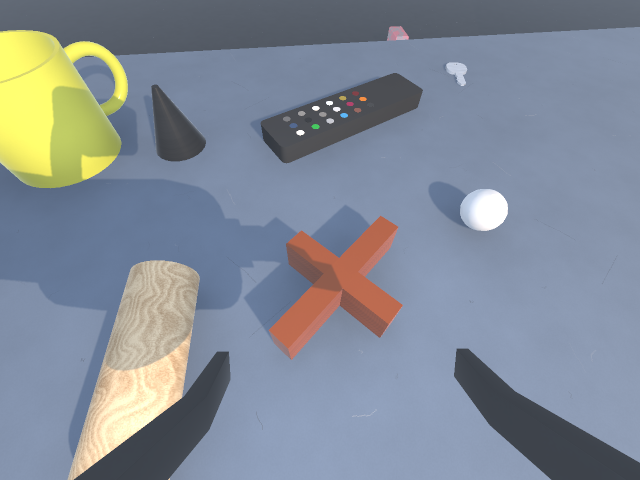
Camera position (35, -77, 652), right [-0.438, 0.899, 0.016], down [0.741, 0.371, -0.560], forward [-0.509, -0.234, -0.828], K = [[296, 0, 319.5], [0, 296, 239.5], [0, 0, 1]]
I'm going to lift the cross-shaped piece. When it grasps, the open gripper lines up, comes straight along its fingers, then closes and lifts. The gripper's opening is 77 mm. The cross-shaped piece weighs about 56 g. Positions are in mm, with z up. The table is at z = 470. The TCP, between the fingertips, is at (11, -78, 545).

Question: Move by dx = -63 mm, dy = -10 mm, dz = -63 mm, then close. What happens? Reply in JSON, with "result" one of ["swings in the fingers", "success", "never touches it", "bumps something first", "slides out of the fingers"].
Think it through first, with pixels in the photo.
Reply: Open fingertips: (299, 283) and (420, 283)
Their height above the table: 12 mm
Way in: a finger hits the cross-shaped piece at (290, 308).
Answer: {"result": "bumps something first"}

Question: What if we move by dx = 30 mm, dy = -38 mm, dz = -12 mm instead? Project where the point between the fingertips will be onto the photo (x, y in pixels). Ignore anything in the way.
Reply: (208, 402)

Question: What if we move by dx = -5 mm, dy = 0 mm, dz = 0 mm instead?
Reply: (349, 350)

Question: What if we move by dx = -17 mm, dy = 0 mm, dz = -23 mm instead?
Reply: (354, 337)

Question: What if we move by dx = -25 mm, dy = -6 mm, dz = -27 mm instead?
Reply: (348, 319)
